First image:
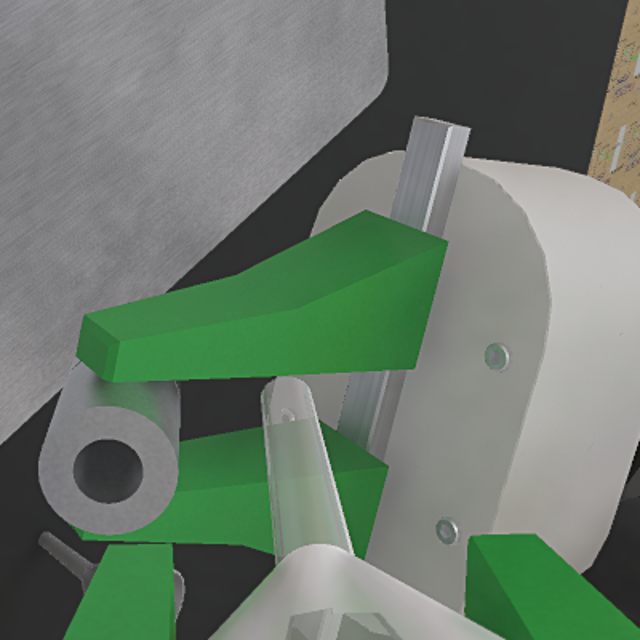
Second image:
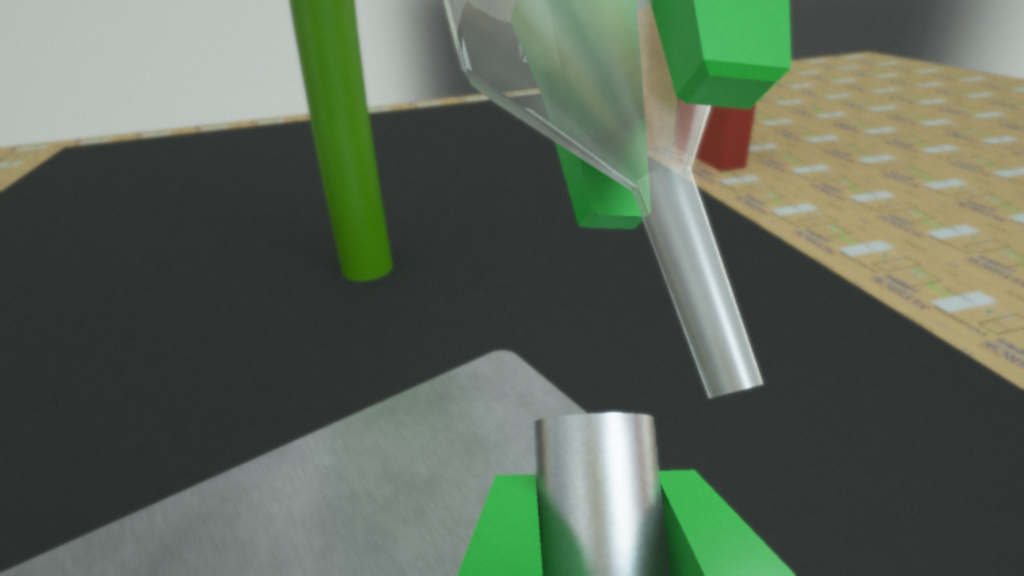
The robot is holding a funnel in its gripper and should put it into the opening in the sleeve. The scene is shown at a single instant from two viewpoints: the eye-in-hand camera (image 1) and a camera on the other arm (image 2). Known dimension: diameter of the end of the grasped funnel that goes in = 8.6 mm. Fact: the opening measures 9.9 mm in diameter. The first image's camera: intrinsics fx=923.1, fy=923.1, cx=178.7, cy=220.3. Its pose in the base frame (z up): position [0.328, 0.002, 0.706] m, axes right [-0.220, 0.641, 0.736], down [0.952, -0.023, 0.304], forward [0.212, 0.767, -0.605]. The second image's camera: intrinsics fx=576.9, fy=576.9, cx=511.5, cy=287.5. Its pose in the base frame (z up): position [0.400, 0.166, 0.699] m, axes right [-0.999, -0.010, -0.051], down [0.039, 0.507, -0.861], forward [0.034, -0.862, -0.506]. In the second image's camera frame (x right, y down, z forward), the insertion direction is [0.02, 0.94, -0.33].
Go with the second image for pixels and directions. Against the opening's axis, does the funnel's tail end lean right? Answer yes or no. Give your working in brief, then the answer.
Leading end at [735, 391]
50 mm back along its center line: [622, 71]
If it were straight, that would be at [687, 74]
The difference has a component of 67.0 px left
At about 6.68 px/mm, that's 67.0 / 6.68 = 10.0 mm
Its tail end leans asin(10.0 / 50) = 12° that way, so its leading end points right
Answer: No

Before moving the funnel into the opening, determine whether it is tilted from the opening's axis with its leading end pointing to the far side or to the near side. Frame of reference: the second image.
Far side

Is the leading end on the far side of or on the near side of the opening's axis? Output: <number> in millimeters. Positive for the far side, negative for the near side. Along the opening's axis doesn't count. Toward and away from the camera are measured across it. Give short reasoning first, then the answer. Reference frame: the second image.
The second image: leading end at [735, 391], opening at [592, 420]
The first image: leading end at [286, 397], opening at [108, 471]
Let g be the gap along the axis, d the offset away from the second image's camera, and s the offset to the right in the second image
s ≈ 20.6 mm
In the second image it looks 3.0 mm out along the axis: 0.99 g - 0.11 d + 0.01 s = 3.0
In the first image it looks 22.0 mm across the axis (right is positive): -0.97 d + 0.24 s = 22.0
Solving: g = 0.9 mm, d = -17.6 mm
Answer: -17.6

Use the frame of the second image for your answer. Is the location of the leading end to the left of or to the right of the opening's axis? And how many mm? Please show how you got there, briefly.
Leading end at [735, 391], opening at [592, 420]
Gap along the axis ≈ 0.9 mm
Pushed straight in, it lands at [736, 398]
Its miss has a component of 143.7 px right
Scale that way ≈ 6.97 px/mm
Offset = 143.7 / 6.97 = 20.6 mm
Answer: Right, 20.6 mm
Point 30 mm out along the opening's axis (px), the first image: [83, 603]
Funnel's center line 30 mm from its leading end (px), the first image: [315, 566]
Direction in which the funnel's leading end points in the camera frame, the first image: [0.00, -0.43, 0.90]
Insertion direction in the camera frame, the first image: [0.01, -0.21, 0.98]
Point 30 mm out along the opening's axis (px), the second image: [581, 253]
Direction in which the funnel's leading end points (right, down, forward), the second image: [0.24, 0.93, -0.27]
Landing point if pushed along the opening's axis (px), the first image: [285, 394]

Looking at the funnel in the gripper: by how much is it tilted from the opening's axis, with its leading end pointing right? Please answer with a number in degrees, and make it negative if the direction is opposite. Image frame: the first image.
-1
